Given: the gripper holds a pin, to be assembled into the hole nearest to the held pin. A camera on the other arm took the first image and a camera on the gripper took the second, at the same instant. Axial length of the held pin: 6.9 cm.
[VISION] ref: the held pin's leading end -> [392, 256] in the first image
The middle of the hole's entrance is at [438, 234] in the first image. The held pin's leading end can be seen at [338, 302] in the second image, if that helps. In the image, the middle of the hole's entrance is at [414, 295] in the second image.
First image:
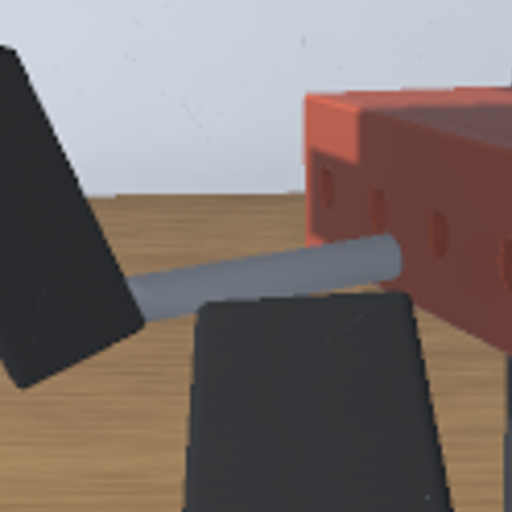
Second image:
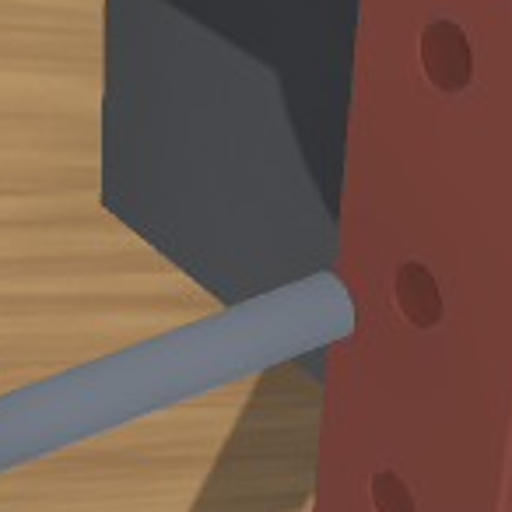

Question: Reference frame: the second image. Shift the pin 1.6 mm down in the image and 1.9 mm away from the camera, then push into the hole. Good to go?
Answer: Not yet. That move goes the wrong way. Tilt the pin's back end 3° up in the image and 7° toward the camera, pivoting on its tip. Move the pin 1.6 mm down in the image and 1.9 mm toward the camera. Then guide it straight in.
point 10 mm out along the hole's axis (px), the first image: [370, 239]
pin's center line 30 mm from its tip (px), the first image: [189, 290]
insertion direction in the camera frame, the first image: [0.94, -0.11, 0.31]
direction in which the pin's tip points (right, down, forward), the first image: [0.90, -0.21, 0.39]
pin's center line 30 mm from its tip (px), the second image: [44, 415]
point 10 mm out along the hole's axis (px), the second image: [325, 325]
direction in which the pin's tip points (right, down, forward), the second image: [0.92, -0.32, 0.24]
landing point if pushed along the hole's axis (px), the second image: [396, 283]
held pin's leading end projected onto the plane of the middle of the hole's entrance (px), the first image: [438, 253]

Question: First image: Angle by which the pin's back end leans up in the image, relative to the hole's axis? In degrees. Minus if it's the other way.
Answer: -5

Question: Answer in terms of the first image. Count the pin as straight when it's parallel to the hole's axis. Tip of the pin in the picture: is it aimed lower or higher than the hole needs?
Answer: higher
